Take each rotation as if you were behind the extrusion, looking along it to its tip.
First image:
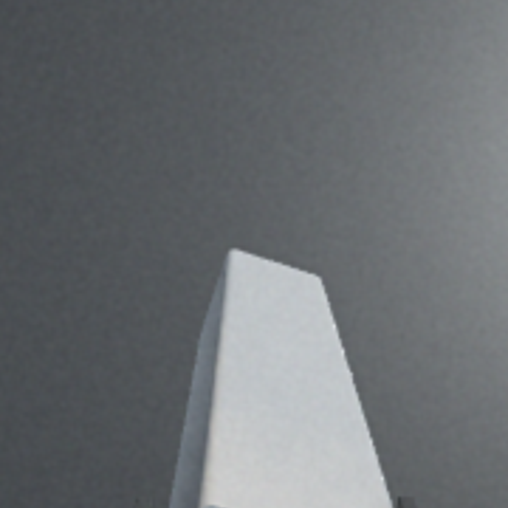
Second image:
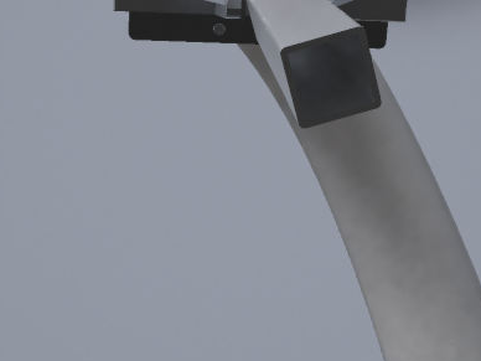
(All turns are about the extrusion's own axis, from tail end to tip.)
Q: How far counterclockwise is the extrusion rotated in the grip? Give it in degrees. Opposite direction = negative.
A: -18
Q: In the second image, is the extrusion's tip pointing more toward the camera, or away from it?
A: toward
